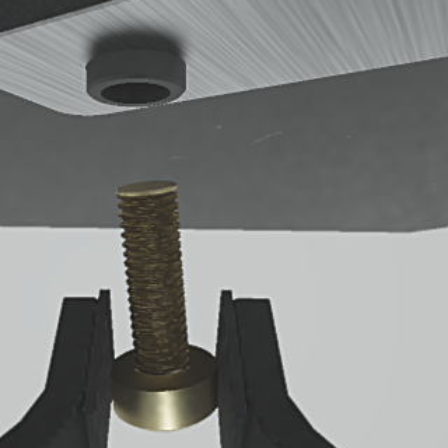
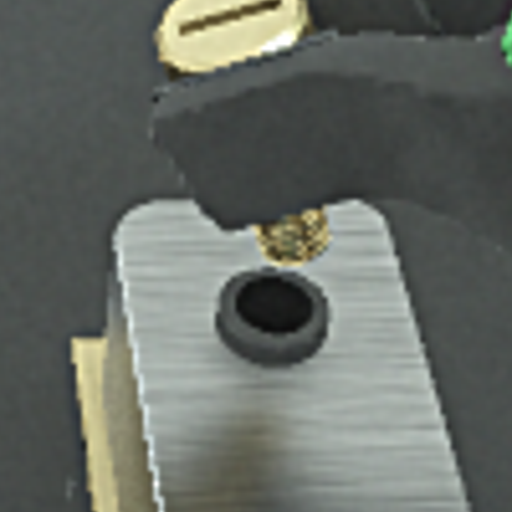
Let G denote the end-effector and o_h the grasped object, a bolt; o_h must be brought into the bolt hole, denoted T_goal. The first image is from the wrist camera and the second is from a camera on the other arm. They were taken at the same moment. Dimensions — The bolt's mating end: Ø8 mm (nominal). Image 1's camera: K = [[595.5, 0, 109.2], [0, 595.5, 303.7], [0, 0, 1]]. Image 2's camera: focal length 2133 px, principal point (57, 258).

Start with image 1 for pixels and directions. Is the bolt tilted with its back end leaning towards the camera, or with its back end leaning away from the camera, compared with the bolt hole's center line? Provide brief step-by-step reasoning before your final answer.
If it were straight, the bolt would be seen about 81° from end-on
It's seen about 99° from end-on
Its back end leans 99 - 81 = 18° away from the camera, so its tip points towards the camera
=> away

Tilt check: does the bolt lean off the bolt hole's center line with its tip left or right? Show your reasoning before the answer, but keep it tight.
Tip at (146, 185)
30 mm back along its center line: (165, 396)
If it were straight, that would be at (144, 422)
The difference has a component of 22.1 px right
At about 7.4 px/mm, that's 22.1 / 7.4 = 3.0 mm
Its back end leans asin(3.0 / 30) = 6° that way, so its tip points left
=> left
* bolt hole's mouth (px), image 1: (135, 93)
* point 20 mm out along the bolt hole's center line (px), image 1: (134, 251)
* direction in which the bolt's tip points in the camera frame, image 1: [-0.11, -0.93, -0.34]
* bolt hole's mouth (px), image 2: (274, 305)
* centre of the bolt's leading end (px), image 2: (295, 242)
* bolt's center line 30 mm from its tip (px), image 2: (233, 28)
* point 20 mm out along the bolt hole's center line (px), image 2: (296, 175)
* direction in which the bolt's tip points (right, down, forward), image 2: [0.28, 0.70, 0.66]
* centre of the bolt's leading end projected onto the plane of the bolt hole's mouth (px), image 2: (282, 317)
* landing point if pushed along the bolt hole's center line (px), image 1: (147, 90)
